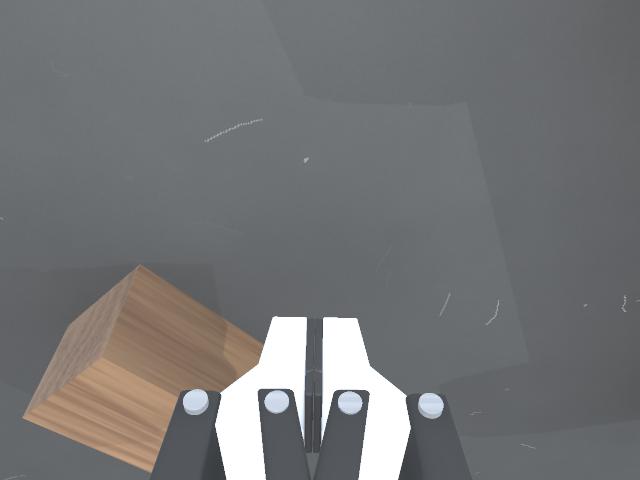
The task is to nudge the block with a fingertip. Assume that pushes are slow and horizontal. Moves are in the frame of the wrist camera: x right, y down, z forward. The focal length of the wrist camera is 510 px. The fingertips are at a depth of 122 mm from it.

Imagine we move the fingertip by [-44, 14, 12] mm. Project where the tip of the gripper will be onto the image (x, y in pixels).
[145, 392]

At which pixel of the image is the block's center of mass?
[160, 380]

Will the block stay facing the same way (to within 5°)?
No

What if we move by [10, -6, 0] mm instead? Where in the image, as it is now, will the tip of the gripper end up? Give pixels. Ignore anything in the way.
[356, 325]
